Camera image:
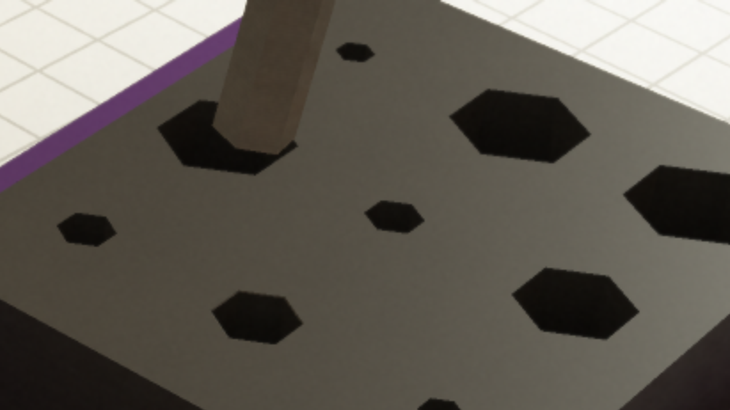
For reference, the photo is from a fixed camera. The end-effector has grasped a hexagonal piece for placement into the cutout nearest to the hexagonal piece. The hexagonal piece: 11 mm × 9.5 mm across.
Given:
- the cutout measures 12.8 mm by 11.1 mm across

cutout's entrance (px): (256, 317)
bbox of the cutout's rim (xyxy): [213, 291, 300, 343]
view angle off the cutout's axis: 53 degrees
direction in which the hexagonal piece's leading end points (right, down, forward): [-0.16, 0.77, 0.62]
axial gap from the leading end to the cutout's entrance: 33.6 mm
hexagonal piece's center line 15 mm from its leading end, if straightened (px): (265, 32)
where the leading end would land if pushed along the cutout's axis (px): (230, 336)

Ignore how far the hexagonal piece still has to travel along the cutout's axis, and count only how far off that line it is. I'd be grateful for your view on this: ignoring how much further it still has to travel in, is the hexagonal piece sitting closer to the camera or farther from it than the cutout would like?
closer

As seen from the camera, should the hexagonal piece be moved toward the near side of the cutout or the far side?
far

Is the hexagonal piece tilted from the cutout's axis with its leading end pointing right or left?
left

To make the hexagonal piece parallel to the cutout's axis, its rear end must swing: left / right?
left

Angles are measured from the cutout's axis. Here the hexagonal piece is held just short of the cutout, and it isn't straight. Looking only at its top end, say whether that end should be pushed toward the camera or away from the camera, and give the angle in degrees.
Toward the camera, 3°

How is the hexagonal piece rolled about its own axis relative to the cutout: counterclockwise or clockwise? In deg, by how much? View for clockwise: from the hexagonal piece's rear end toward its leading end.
counterclockwise, 10 degrees

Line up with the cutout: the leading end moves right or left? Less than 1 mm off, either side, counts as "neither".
right

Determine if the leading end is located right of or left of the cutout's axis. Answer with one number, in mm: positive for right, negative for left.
-3.3
